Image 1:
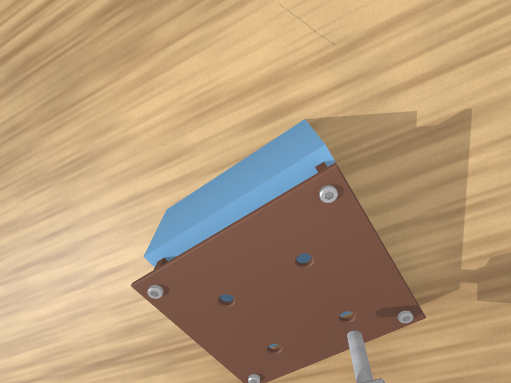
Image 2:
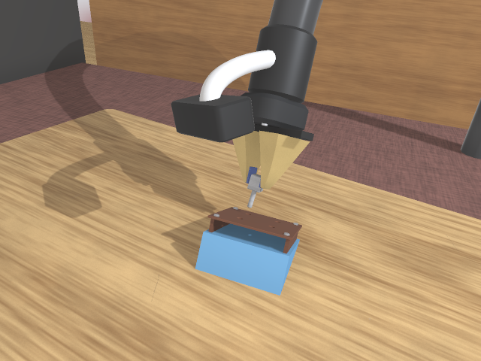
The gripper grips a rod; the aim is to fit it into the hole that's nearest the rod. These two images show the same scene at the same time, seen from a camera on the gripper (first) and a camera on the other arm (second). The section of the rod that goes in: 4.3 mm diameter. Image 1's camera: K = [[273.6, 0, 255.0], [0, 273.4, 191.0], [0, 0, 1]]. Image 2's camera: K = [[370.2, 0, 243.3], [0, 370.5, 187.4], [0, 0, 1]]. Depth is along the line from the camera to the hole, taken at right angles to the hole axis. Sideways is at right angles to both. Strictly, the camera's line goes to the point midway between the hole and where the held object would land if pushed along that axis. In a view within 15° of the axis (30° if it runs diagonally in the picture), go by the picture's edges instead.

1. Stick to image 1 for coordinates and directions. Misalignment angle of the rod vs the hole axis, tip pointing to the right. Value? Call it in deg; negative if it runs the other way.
7
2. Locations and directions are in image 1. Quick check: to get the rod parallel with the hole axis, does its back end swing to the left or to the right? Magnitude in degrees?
Right, 7 deg
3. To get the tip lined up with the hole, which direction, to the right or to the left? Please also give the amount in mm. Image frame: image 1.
Left, 0.2 mm
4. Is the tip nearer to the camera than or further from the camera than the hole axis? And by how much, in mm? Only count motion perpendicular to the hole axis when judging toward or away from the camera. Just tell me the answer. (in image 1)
Nearer, 0.7 mm
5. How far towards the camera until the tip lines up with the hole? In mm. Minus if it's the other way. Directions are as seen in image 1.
-0.7
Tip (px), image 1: [354, 333]
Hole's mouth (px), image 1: [347, 317]
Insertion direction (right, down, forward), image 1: [0.00, -0.43, 0.90]
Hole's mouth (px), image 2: [248, 214]
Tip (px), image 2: [249, 207]
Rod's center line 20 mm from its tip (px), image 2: [255, 186]
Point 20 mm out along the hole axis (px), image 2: [253, 192]
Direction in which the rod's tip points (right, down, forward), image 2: [-0.29, 0.94, 0.19]
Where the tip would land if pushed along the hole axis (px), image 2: [247, 214]
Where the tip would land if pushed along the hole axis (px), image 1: [347, 315]
